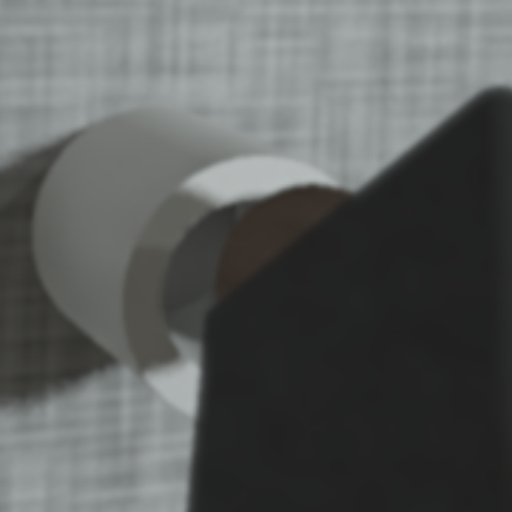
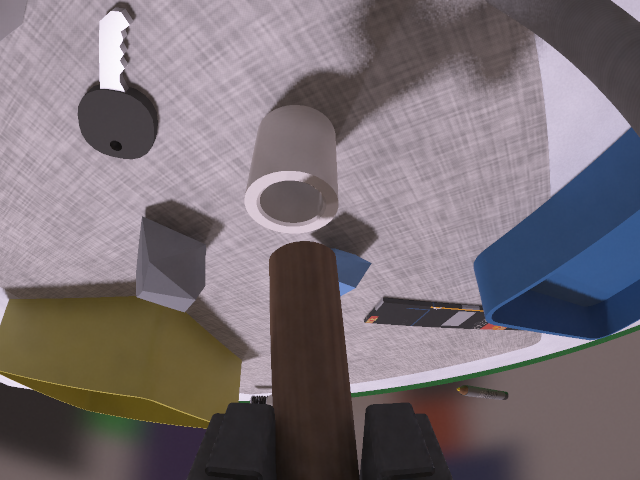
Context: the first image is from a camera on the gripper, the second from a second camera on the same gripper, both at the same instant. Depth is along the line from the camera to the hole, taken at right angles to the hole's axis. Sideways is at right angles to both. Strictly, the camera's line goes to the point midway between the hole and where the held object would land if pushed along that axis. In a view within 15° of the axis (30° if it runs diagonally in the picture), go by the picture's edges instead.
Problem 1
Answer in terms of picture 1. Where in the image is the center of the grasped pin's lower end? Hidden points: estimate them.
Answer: (304,278)

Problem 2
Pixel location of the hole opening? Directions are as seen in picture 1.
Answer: (252,290)

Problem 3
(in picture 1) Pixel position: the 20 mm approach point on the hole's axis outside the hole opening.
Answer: (361,359)

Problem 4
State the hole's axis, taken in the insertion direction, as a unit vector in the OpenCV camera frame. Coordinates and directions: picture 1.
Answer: [-0.44, -0.13, 0.89]

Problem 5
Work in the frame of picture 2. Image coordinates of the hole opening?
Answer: (291,205)

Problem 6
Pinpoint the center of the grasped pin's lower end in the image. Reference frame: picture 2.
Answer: (302,256)

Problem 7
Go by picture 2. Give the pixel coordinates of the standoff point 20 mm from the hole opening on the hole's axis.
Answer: (286,284)

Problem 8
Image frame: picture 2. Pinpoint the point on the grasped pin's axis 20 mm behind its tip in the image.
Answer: (308,349)

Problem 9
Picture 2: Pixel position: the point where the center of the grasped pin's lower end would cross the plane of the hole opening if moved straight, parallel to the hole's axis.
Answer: (303,213)

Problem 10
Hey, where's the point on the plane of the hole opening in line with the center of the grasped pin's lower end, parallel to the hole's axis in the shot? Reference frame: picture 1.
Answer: (243,242)

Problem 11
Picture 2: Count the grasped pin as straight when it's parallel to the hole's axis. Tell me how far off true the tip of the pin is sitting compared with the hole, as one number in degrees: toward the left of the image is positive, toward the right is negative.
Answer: 5°

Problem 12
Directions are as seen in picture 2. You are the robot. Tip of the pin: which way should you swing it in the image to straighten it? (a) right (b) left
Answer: a

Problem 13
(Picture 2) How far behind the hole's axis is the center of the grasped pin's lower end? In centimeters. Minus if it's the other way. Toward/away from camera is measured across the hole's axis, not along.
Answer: +0.27

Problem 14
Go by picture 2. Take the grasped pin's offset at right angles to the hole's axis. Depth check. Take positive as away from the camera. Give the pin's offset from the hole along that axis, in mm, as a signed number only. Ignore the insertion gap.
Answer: +2.7

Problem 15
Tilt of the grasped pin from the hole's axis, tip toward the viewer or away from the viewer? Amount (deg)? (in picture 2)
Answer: 2° toward

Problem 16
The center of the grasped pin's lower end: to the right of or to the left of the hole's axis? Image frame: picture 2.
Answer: right

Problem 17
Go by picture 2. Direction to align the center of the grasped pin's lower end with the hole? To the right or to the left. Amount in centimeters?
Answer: 0.29 cm left
